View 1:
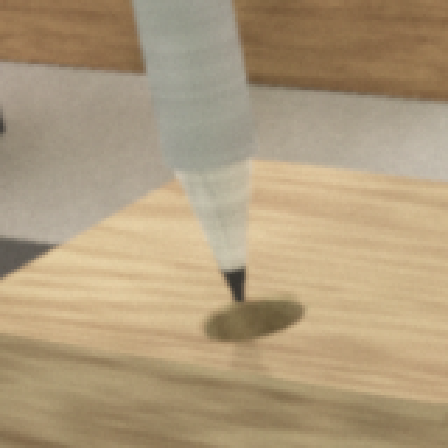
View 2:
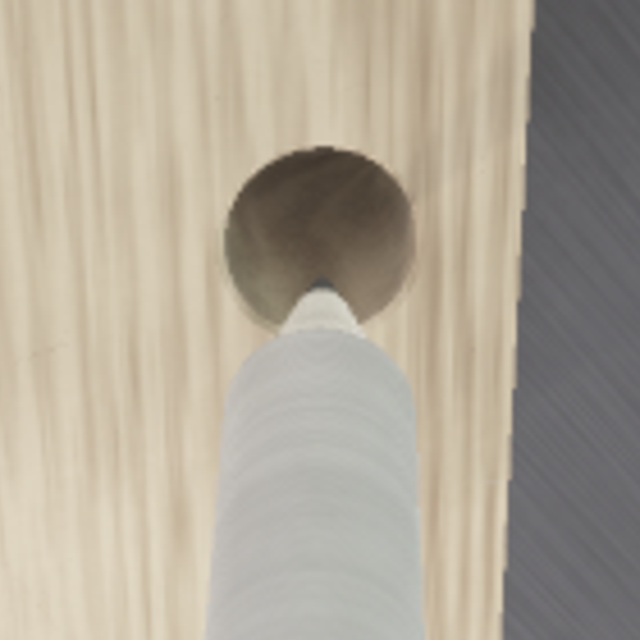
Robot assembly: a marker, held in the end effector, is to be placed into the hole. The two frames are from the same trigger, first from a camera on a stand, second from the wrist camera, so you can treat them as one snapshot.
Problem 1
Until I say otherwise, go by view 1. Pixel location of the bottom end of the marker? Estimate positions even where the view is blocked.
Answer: (239, 301)
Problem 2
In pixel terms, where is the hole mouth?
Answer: (254, 317)
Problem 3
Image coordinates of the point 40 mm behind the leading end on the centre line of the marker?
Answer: (196, 74)
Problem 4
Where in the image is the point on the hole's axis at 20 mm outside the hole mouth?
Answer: (228, 208)
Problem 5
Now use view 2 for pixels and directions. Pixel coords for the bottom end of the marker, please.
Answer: (322, 284)
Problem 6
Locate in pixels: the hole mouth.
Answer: (320, 246)
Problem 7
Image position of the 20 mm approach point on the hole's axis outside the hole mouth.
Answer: (331, 343)
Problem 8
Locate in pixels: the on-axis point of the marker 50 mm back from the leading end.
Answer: (315, 565)
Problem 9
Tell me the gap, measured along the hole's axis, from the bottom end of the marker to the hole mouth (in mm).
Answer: 3 mm
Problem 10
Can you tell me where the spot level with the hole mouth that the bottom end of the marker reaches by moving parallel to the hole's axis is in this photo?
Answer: (321, 271)
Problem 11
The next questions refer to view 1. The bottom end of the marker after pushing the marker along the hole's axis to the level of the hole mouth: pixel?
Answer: (243, 315)
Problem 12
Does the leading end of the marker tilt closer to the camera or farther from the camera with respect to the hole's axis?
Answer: closer
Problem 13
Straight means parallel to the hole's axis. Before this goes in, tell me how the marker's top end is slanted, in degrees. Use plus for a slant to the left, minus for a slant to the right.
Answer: -2°
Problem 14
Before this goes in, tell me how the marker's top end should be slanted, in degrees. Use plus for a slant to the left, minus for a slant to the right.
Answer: +2°
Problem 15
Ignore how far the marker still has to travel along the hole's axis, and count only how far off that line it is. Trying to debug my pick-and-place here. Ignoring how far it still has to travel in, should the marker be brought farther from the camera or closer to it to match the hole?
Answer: Closer
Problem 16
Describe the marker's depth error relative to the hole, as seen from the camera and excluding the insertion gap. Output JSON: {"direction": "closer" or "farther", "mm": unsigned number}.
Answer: {"direction": "farther", "mm": 2}
